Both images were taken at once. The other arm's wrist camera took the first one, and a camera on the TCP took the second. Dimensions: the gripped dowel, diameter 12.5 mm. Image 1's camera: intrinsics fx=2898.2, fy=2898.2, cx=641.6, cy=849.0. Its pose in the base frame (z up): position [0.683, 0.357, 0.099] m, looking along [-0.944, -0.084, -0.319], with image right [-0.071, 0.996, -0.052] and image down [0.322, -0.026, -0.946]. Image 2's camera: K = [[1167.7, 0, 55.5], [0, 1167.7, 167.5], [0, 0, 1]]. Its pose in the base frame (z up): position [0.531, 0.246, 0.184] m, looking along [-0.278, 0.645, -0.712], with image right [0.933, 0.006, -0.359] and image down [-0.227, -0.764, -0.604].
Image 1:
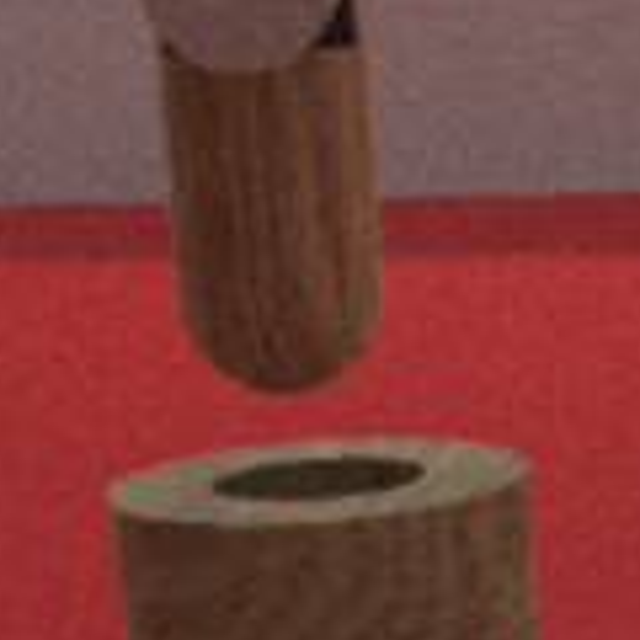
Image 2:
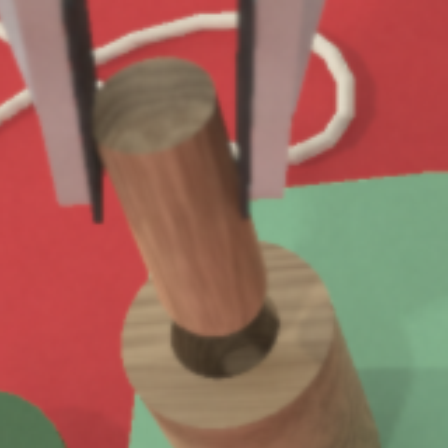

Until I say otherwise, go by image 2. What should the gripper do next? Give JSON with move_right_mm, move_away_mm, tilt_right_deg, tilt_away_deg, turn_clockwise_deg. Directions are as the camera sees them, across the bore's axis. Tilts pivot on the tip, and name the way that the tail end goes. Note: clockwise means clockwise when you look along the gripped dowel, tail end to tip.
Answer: {"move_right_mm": -0.8, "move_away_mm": 1.5, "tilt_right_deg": -4, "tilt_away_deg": 0, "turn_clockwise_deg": 0}
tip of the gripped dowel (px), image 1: (287, 390)
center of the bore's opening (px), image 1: (319, 478)
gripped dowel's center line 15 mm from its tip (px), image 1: (269, 141)
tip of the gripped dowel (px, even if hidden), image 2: (222, 310)
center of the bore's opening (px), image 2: (224, 328)
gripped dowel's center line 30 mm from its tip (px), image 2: (163, 140)
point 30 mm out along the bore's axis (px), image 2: (148, 180)
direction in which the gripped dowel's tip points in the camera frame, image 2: [0.29, 0.64, 0.71]
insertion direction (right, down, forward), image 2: [0.36, 0.60, 0.71]
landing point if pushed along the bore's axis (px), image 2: (234, 335)
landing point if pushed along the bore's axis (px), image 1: (296, 483)
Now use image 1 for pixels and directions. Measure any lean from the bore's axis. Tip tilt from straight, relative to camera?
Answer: 4° away from the camera.
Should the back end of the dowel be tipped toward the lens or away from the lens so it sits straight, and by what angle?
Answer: Away from the lens, 4°
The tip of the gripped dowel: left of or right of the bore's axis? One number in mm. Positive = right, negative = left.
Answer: -1.4
